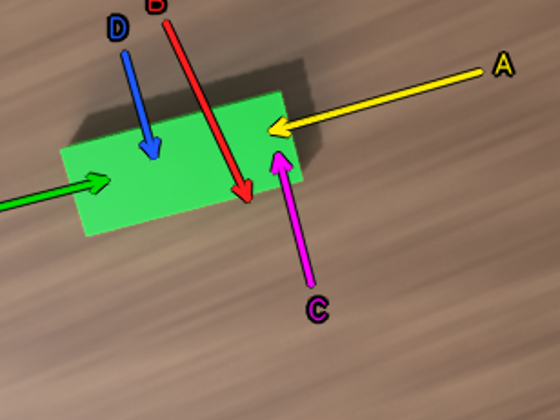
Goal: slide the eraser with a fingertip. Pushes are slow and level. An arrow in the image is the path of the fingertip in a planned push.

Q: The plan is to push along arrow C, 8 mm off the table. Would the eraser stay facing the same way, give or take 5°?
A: No.
